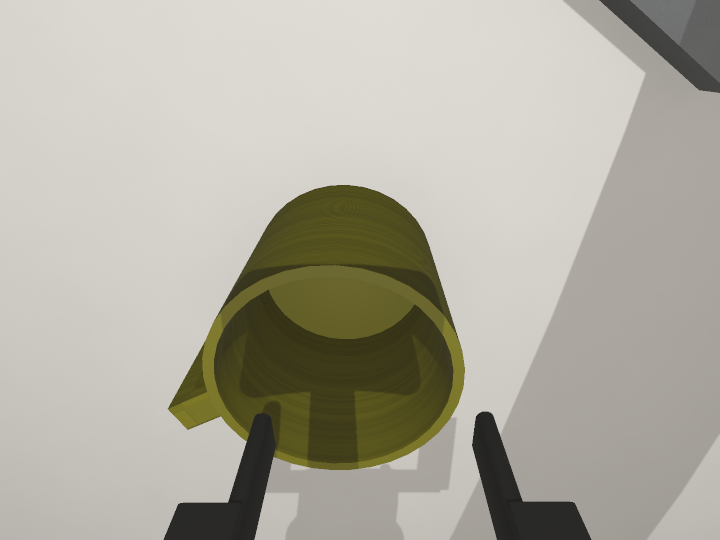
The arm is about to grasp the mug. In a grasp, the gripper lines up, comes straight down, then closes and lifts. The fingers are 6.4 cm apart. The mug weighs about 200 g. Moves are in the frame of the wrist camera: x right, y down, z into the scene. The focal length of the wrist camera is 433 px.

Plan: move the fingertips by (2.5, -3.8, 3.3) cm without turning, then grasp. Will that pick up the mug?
Yes.
